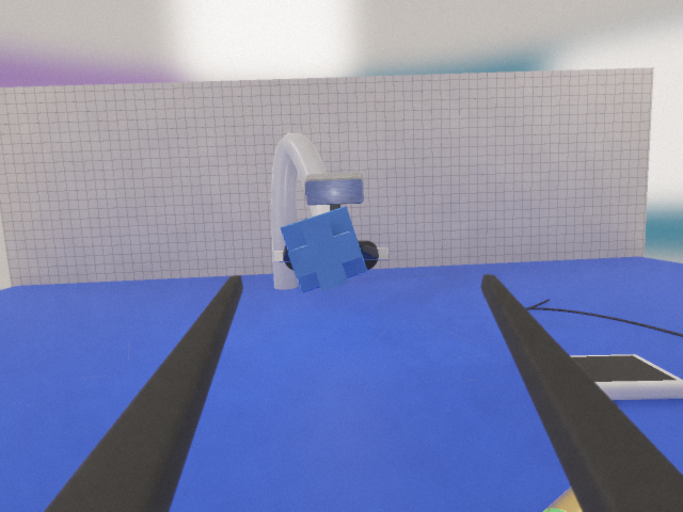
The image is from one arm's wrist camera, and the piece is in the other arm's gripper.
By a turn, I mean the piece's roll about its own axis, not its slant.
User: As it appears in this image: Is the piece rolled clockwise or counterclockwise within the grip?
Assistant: counterclockwise
